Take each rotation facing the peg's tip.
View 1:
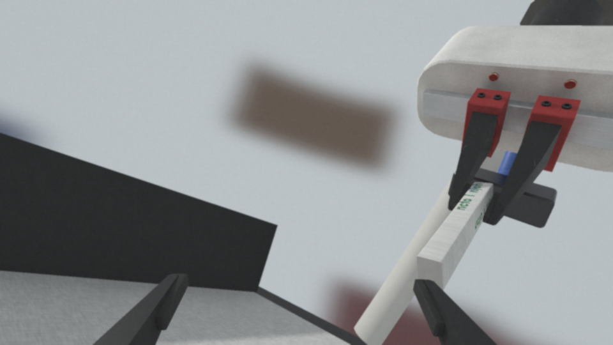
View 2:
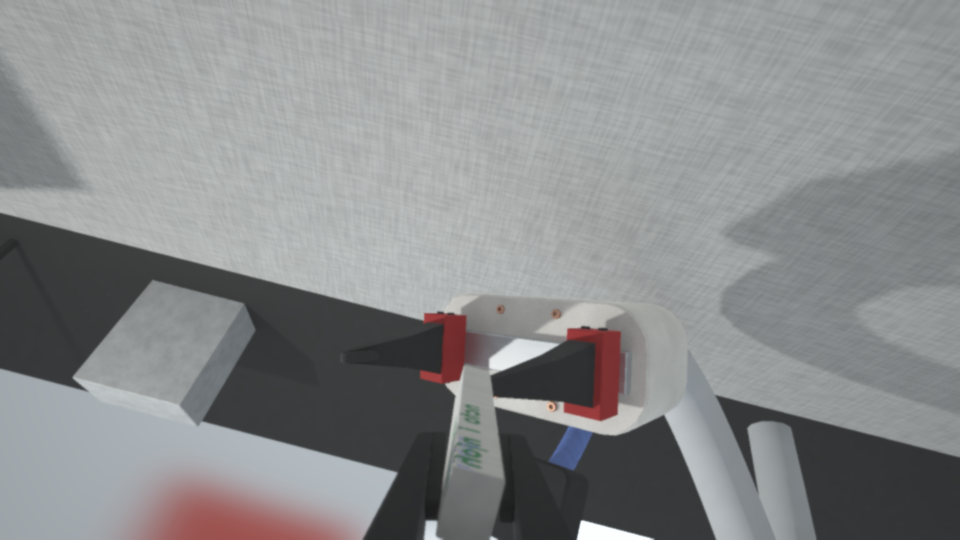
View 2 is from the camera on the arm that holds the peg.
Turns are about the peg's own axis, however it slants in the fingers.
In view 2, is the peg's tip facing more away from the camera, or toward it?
away
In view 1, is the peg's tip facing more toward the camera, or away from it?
toward
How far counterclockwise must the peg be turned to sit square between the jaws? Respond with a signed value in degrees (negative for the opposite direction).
-14
